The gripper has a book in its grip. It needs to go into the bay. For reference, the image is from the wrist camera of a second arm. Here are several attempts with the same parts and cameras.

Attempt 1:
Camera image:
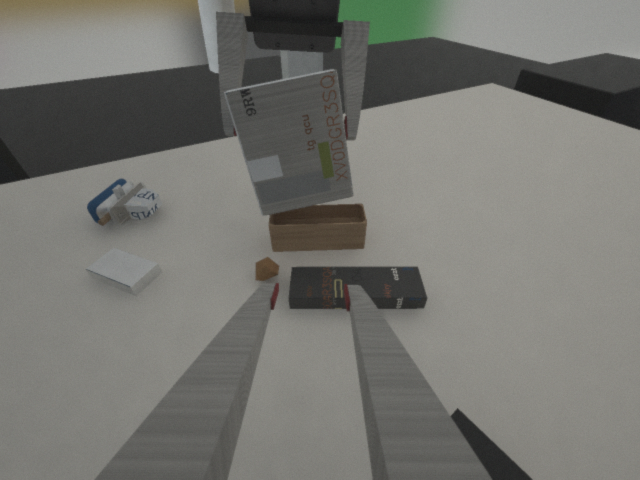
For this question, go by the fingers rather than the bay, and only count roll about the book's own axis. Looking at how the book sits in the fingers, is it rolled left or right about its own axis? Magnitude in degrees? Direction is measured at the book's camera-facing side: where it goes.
4° right
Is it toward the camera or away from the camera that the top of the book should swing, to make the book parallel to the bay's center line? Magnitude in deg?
11° toward
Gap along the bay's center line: 14 mm

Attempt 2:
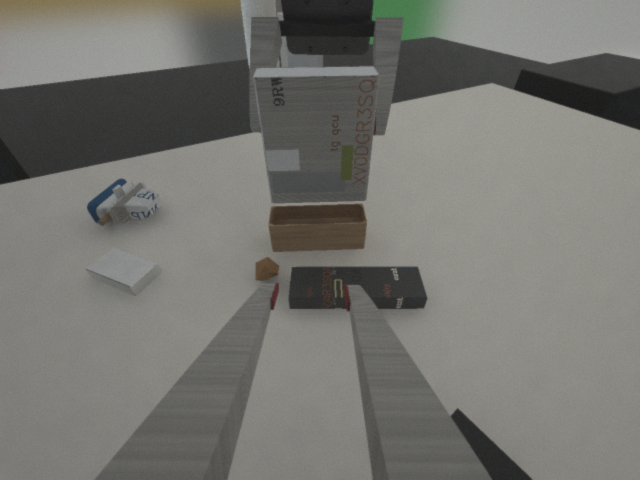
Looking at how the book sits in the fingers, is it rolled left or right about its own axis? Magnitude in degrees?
6° right
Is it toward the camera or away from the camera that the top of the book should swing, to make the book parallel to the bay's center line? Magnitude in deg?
0°
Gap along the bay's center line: 22 mm

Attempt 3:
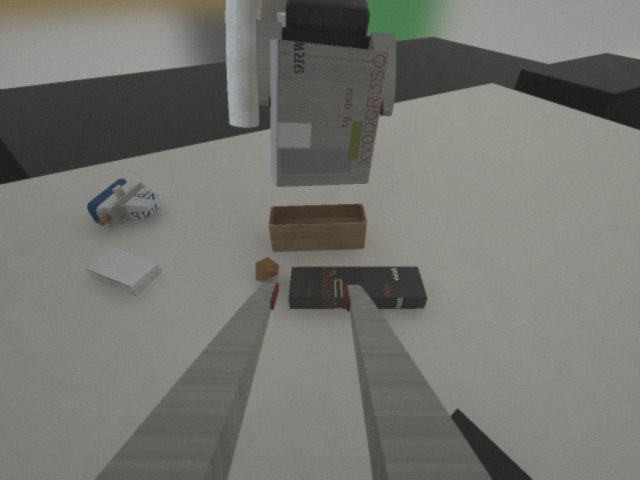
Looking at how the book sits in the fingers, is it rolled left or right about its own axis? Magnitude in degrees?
16° right
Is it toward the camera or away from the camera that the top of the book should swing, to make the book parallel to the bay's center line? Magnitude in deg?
11° toward
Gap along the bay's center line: 35 mm
